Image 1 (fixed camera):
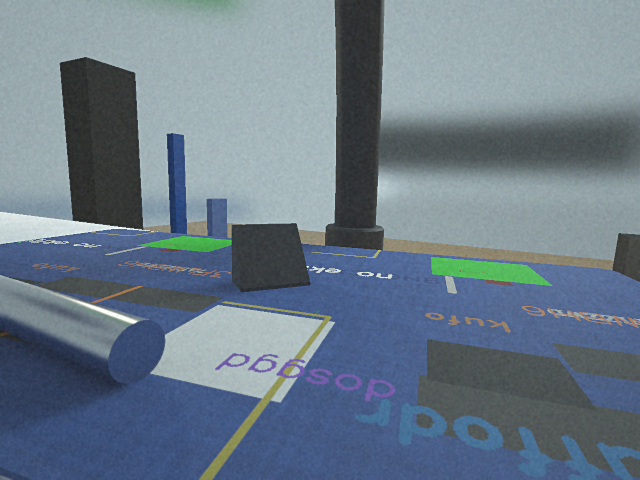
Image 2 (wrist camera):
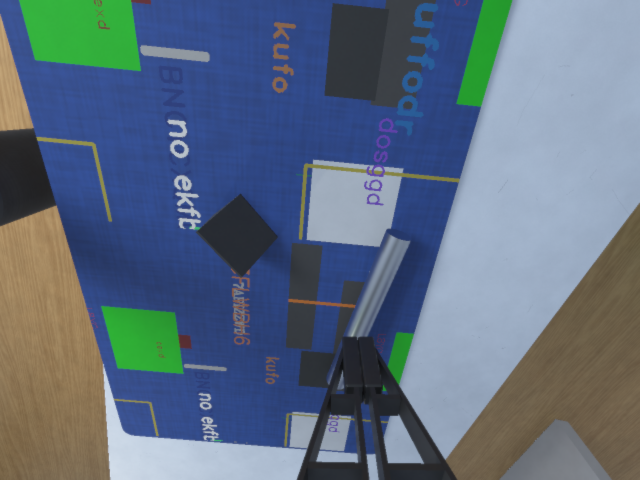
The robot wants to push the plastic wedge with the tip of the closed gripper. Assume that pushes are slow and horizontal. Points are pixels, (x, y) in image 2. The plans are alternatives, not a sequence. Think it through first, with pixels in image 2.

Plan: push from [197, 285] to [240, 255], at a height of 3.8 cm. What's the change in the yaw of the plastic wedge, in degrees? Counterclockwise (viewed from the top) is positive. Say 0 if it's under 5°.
Center of mass: [238, 234]
Looking along the push, its line passes 1.3 cm right of the center of mass.
Pushing on the right turns it counterclockwise.
Answer: 30

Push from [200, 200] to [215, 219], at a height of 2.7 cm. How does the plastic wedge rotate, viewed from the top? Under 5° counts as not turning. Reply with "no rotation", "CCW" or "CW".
Center of mass: [238, 234]
Looking along the push, its line passes 0.4 cm right of the center of mass.
That leaves almost no lever to turn it.
Answer: no rotation
